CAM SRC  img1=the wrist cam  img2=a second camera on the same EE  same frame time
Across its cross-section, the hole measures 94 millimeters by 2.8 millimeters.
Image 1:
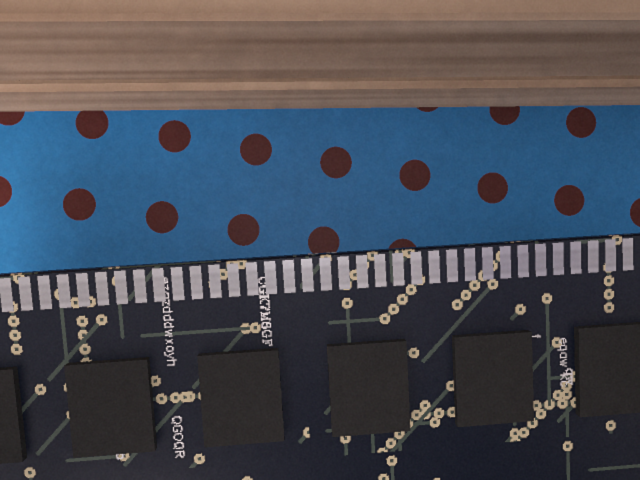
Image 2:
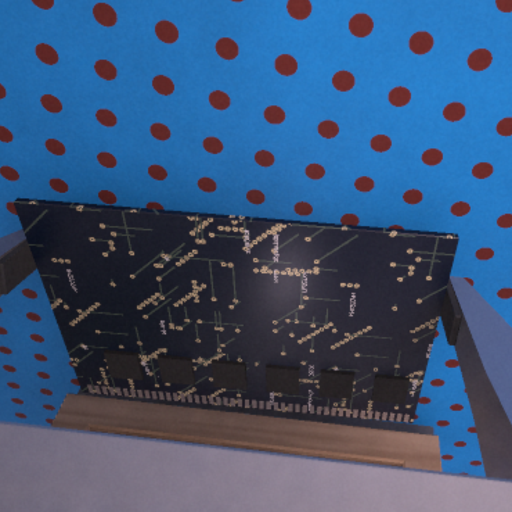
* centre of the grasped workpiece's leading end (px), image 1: (327, 253)
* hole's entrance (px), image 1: (326, 83)
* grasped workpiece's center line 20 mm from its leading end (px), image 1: (337, 428)
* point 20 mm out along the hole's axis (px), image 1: (330, 278)
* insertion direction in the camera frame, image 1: [-0.02, -1.00, -0.01]
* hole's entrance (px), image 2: (244, 449)
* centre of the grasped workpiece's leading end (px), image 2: (246, 405)
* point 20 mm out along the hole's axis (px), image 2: (243, 415)
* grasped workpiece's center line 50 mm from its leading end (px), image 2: (237, 274)
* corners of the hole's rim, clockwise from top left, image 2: (93, 426), (399, 461), (399, 472), (88, 436)
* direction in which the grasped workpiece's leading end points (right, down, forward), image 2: [-0.05, 0.84, 0.55]
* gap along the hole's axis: 17.4 mm
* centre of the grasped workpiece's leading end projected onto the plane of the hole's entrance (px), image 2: (247, 434)
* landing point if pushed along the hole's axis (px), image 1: (324, 94)

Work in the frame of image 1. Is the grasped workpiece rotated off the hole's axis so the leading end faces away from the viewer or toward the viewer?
toward

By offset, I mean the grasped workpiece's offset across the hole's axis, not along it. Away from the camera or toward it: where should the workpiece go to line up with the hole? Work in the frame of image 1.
Toward it

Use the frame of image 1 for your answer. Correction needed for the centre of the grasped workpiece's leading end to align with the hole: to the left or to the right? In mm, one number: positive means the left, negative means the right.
-0.2

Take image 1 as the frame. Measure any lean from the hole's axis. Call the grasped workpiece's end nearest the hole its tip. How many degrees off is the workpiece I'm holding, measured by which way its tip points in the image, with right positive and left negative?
-2°

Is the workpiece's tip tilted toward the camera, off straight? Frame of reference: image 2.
Yes.

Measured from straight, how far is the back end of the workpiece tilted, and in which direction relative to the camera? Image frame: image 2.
5°, away from the camera
